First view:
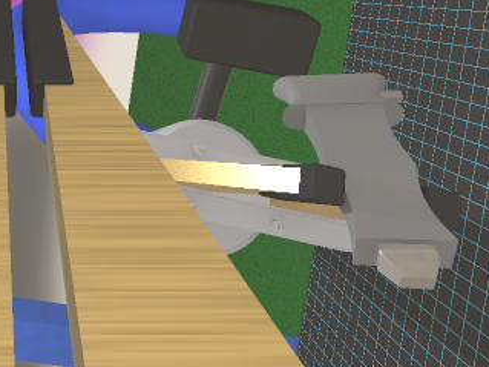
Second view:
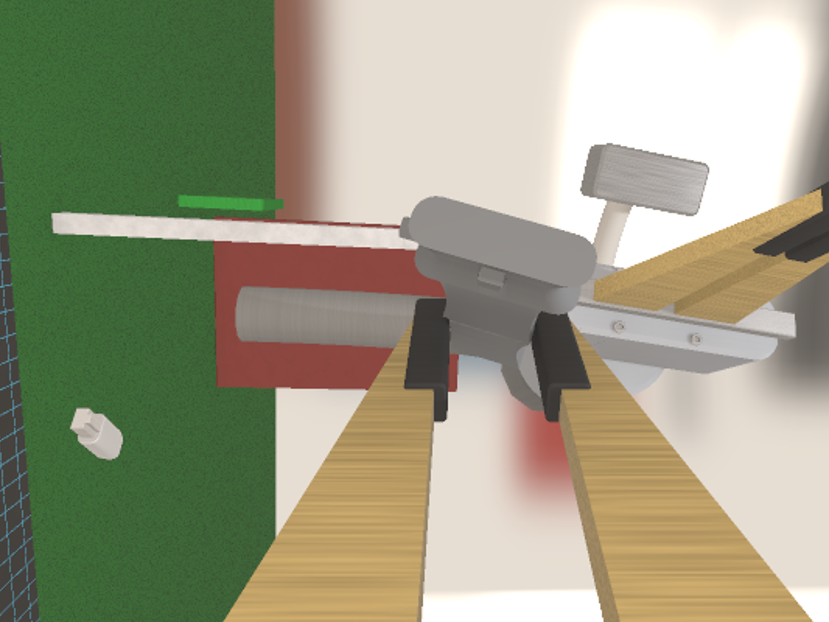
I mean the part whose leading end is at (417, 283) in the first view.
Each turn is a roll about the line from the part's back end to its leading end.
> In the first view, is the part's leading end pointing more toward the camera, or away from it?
toward
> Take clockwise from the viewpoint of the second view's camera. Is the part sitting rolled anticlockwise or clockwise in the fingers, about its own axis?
clockwise
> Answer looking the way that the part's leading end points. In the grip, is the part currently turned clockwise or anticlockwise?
clockwise
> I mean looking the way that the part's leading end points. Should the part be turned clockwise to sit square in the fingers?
no
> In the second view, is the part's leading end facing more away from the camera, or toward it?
away
